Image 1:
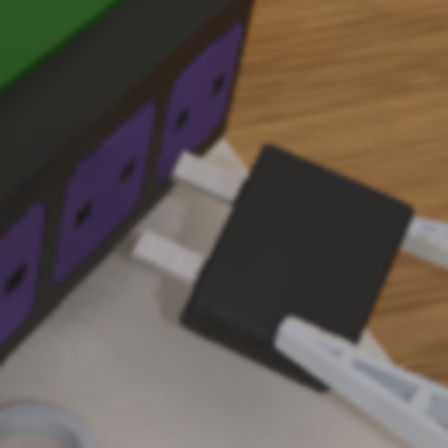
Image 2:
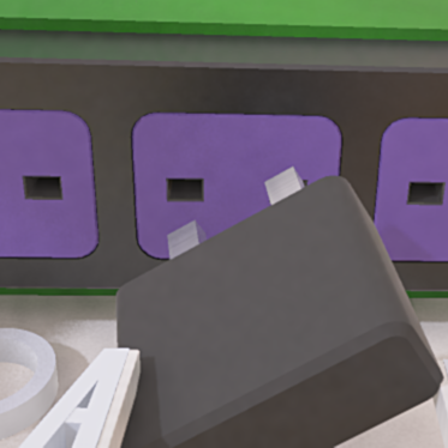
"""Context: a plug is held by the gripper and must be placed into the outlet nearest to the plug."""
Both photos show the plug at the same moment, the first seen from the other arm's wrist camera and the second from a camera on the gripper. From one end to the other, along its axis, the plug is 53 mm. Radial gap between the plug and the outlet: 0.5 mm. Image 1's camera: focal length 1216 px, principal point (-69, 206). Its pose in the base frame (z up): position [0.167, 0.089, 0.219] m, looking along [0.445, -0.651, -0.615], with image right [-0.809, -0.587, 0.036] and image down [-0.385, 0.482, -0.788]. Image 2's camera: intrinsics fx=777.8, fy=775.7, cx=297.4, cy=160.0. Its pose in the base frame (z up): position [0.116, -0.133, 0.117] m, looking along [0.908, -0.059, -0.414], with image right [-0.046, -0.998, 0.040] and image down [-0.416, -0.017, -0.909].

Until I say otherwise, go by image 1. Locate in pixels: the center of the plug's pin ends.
(156, 203)

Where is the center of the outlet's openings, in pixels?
(106, 192)

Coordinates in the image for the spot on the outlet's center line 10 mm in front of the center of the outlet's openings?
(142, 208)

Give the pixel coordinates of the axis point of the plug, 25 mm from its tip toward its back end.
(255, 248)

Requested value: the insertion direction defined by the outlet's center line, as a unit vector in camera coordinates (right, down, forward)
[-0.81, -0.38, 0.44]

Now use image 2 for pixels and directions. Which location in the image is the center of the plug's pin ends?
(234, 206)

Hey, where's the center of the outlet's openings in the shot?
(237, 190)

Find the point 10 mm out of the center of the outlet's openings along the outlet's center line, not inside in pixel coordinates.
(235, 213)

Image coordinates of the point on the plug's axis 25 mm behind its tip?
(254, 294)

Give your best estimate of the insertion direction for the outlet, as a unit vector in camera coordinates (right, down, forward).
[-0.05, -0.42, 0.91]

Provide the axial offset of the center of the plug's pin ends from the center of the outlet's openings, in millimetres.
13.2

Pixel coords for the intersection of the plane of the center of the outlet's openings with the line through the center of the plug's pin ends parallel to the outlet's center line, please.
(236, 177)

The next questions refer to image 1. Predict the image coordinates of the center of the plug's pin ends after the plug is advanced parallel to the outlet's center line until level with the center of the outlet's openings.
(107, 182)

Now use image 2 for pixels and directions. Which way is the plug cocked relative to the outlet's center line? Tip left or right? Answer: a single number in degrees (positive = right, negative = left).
-10

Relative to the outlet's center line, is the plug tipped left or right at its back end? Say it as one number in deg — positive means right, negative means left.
10

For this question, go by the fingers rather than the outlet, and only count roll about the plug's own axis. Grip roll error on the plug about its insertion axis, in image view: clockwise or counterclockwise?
counterclockwise

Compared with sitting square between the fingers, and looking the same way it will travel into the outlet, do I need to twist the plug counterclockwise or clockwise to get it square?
clockwise

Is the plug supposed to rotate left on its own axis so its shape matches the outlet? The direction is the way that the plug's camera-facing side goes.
no

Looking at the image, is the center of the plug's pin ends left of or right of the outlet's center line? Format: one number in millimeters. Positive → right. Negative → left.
-0.4

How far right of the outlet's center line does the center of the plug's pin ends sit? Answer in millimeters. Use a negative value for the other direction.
-0.4

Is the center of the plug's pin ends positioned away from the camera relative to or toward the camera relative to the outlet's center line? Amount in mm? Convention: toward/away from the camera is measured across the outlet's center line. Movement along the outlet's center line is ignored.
3.2 mm toward

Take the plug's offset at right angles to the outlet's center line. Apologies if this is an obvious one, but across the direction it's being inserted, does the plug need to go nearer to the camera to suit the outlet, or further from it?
further

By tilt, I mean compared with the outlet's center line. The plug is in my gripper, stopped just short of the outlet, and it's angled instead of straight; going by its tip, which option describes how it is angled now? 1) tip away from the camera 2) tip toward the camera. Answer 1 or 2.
2

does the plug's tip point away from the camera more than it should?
no
